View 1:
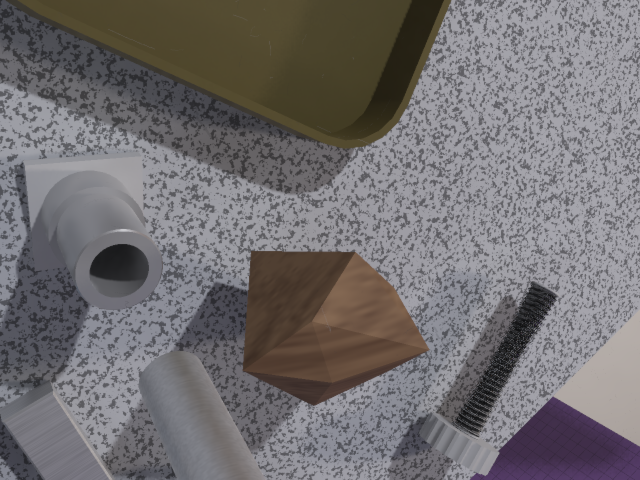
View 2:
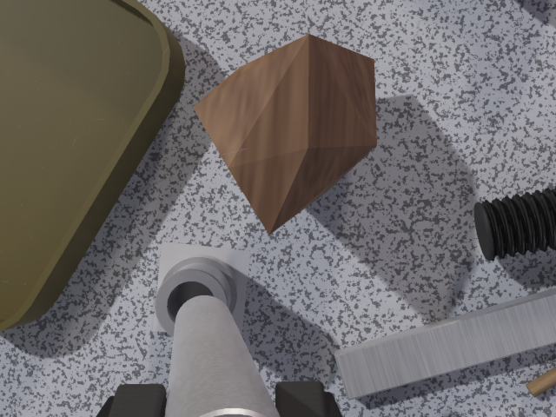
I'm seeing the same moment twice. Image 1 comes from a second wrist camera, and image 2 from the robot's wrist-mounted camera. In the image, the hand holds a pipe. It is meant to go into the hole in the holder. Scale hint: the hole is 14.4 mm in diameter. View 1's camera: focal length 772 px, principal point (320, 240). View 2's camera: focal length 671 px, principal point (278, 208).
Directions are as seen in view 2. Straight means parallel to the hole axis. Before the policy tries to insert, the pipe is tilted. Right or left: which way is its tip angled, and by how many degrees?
Left, 5.7 degrees
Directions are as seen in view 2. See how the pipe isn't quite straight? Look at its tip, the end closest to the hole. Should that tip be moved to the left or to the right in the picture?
Right
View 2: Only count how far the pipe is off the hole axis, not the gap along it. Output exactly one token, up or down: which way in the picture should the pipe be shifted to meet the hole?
down
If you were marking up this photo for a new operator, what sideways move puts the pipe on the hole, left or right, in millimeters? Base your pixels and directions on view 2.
Left, 7 mm
